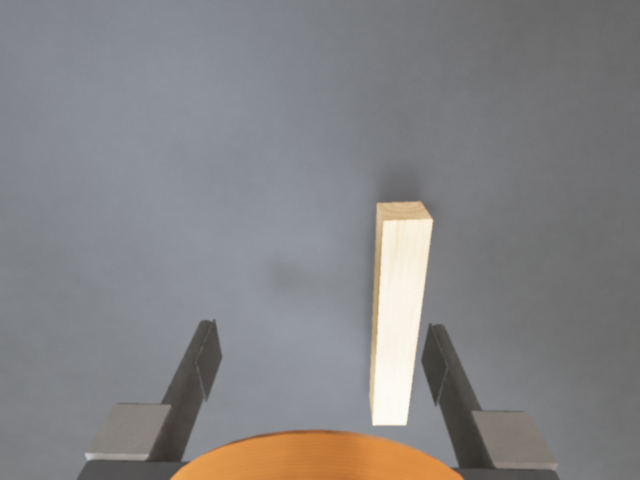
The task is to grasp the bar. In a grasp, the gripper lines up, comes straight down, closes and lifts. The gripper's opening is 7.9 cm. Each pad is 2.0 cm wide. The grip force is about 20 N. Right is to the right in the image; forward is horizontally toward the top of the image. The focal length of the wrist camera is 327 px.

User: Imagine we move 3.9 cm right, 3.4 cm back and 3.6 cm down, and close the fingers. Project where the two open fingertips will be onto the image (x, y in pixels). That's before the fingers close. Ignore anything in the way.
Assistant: (321, 334) and (470, 337)

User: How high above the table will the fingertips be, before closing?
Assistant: 1.4 cm

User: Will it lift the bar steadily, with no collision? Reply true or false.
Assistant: true
